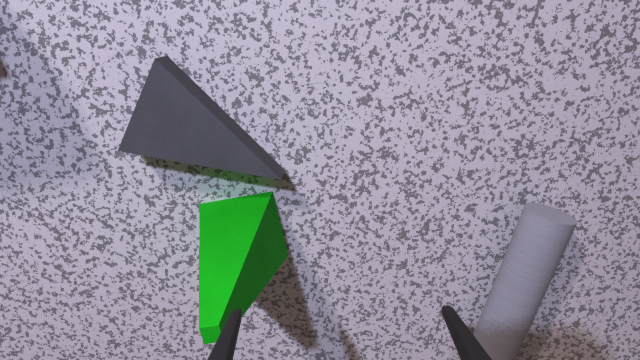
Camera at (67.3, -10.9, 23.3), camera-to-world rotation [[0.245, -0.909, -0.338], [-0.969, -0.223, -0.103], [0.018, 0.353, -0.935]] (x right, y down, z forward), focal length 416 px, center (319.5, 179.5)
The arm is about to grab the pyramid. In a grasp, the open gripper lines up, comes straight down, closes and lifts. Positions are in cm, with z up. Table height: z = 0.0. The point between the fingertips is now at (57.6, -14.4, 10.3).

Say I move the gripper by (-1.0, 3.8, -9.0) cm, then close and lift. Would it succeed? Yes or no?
No

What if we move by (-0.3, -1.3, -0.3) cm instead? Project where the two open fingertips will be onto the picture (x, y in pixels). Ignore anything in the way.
(275, 319) and (468, 315)
